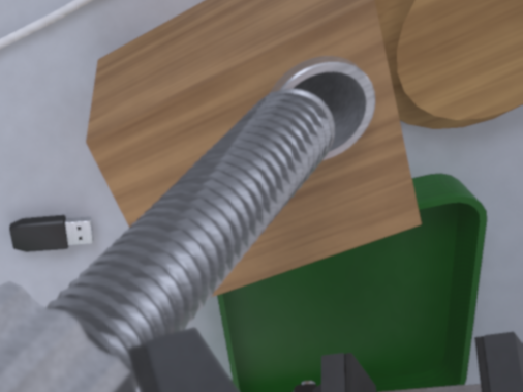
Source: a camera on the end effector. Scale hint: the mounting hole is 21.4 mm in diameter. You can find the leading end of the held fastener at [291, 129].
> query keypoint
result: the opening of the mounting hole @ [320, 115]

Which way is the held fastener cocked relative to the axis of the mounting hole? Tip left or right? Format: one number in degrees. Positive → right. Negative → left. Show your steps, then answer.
Tip at [291, 129]
50 mm back along its center line: [185, 244]
If it were straight, that would be at [353, 240]
The difference has a component of 149.8 px left
At about 5.82 px/mm, that's 149.8 / 5.82 = 25.7 mm
Its rear end leans asin(25.7 / 50) = 31° that way, so its tip points right
=> 31
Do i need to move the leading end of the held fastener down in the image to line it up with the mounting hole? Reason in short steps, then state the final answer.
Tip at [291, 129], mounting hole at [320, 115]
Gap along the axis ≈ 19.7 mm
Pushed straight in, it lands at [275, 101]
Its miss has a component of 12.6 px up in the image
Scale that way ≈ 4.11 px/mm
Offset = 12.6 / 4.11 = 3.1 mm
=> Yes
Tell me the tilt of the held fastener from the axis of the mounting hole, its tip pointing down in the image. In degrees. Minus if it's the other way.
-9
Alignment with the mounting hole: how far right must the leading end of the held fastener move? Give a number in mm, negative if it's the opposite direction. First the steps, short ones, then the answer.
Tip at [291, 129], mounting hole at [320, 115]
Gap along the axis ≈ 19.7 mm
Pushed straight in, it lands at [275, 101]
Its miss has a component of 48.1 px left
Scale that way ≈ 4.05 px/mm
Offset = 48.1 / 4.05 = 11.9 mm
=> 11.9
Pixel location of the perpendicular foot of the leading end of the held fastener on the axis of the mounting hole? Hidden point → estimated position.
[340, 145]
